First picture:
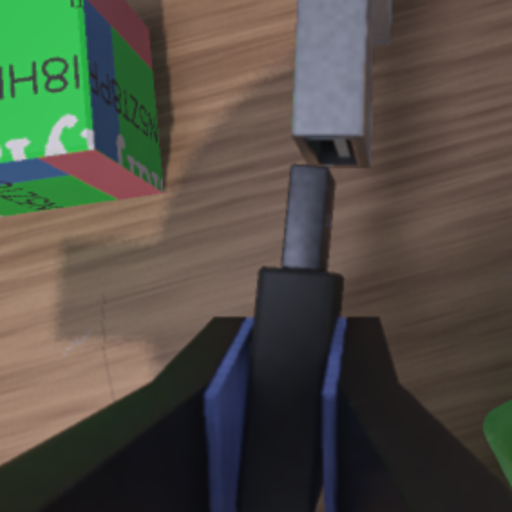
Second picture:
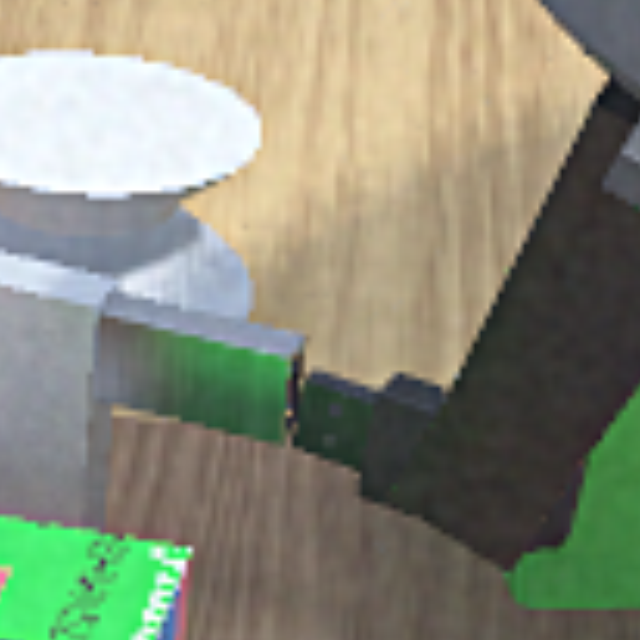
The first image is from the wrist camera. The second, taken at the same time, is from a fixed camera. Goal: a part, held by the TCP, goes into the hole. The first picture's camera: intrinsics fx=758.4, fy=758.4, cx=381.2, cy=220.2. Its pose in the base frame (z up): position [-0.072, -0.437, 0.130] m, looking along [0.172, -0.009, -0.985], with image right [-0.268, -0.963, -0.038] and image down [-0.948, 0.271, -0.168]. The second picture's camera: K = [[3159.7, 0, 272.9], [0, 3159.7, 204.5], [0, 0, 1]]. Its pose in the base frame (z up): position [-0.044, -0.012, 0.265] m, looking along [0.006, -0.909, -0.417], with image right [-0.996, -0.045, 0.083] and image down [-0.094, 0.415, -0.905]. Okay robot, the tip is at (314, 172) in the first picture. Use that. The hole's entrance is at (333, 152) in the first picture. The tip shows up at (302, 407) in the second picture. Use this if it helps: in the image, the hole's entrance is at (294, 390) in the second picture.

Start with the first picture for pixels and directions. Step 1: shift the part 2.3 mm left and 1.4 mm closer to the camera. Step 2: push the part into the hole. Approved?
Not yet. That move goes the wrong way. Tilt the part's tail end 3 deg right and 5 deg closer to the camera, pivoting on its tip. Roll it 2 deg counterclockwise, as seen from its tail end. Shift the part 2.3 mm right and 1.4 mm closer to the camera. Then push it straight in.
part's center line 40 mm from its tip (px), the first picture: (283, 507)
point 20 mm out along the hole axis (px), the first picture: (328, 318)
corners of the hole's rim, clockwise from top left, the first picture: (306, 138), (350, 138), (357, 165), (319, 164)
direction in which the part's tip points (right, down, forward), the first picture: [0.09, -0.99, 0.09]
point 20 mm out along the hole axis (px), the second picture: (420, 421)
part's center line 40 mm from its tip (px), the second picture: (550, 495)
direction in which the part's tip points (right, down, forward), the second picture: [-0.91, -0.31, 0.29]
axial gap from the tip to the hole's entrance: 2.3 mm
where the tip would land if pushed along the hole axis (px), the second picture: (288, 404)
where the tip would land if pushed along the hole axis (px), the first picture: (315, 154)

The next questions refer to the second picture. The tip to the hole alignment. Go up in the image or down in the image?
up

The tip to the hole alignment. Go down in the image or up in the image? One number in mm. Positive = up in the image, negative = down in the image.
2.1
